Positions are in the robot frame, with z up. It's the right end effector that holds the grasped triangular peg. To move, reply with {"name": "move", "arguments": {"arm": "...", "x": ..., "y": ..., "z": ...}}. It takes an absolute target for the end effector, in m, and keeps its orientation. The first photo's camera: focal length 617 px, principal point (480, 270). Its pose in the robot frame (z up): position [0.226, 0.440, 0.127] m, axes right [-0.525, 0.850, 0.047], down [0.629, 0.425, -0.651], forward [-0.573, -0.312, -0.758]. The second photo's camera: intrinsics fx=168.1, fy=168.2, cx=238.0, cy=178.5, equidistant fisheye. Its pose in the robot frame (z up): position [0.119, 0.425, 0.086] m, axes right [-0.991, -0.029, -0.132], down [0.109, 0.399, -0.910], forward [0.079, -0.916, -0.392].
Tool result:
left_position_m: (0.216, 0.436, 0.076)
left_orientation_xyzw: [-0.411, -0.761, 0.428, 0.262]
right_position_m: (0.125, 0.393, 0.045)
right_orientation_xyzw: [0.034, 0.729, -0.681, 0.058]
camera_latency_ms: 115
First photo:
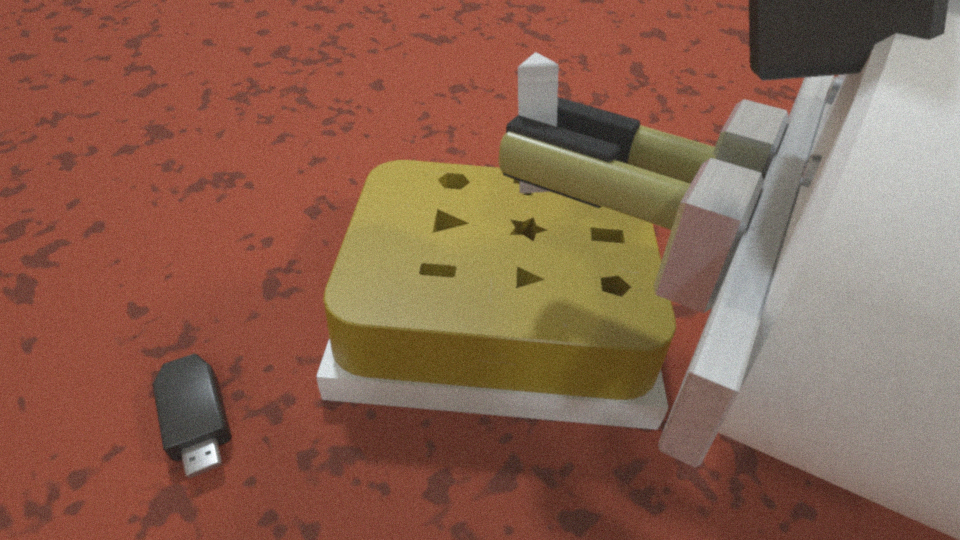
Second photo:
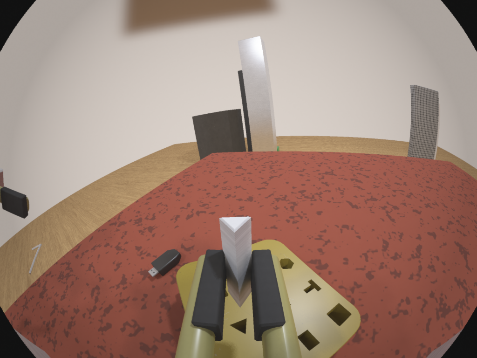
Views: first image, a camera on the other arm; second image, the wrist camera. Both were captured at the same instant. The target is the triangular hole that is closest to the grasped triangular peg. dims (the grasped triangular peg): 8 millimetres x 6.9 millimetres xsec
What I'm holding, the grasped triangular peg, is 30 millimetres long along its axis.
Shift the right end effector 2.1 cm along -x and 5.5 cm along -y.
{"name": "move", "arguments": {"arm": "right", "x": 0.104, "y": 0.338, "z": 0.045}}
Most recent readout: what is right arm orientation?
[0.034, 0.729, -0.681, 0.058]
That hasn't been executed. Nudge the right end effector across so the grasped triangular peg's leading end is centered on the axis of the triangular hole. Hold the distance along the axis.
{"name": "move", "arguments": {"arm": "right", "x": 0.125, "y": 0.394, "z": 0.045}}
